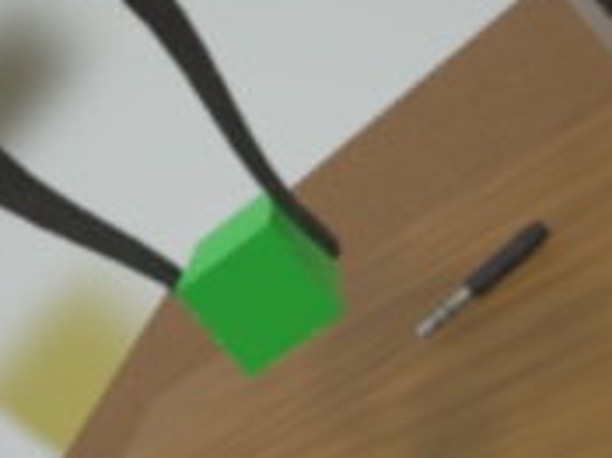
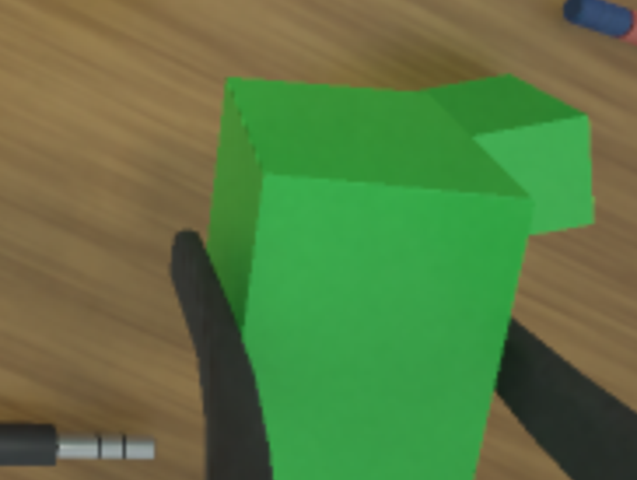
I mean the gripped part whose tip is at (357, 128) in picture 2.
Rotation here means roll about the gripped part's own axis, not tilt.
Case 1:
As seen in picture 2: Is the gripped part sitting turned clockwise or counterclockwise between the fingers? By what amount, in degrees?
clockwise, 8°
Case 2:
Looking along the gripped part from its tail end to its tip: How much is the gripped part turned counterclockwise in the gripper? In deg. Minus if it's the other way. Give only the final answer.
8
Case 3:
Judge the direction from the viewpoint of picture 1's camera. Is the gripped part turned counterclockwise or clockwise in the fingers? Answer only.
clockwise
